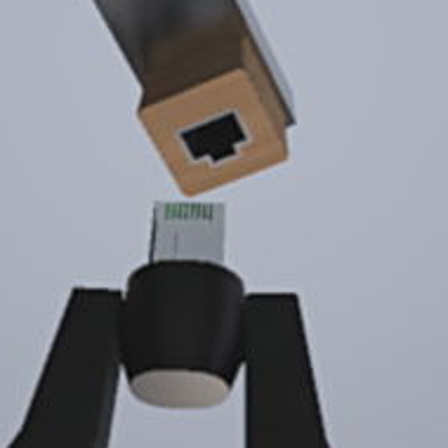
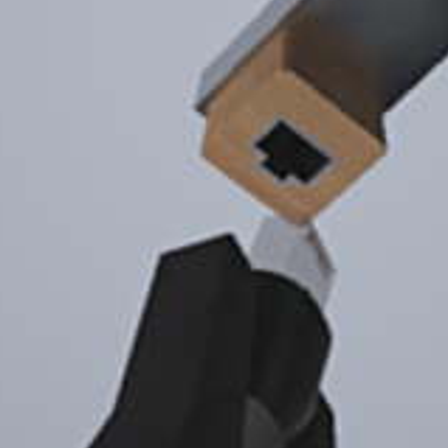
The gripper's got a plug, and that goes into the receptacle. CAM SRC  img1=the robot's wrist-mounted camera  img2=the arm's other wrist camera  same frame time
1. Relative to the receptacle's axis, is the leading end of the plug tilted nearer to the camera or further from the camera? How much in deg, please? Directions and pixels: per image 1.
Nearer, 14 deg
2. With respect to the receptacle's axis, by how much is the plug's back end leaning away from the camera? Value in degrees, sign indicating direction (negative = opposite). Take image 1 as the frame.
+14
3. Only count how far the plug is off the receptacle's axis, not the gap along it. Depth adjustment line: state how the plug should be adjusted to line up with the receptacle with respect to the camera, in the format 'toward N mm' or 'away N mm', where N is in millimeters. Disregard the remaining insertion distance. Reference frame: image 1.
away 2.9 mm
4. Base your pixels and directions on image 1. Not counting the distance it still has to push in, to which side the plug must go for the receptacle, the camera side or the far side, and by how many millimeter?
To the far side, 2.9 mm.
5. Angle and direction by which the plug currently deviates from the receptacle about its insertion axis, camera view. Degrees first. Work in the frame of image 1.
26° clockwise
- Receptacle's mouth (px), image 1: (213, 136)
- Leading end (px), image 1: (190, 214)
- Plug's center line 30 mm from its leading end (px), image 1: (180, 369)
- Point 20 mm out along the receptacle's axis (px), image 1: (210, 190)
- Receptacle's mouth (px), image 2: (293, 152)
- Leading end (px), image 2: (300, 244)
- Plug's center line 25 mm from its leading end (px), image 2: (253, 372)
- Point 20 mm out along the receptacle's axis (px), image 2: (290, 218)
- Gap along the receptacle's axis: 32.1 mm
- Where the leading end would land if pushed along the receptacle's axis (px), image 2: (303, 133)
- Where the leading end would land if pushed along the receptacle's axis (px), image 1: (198, 122)
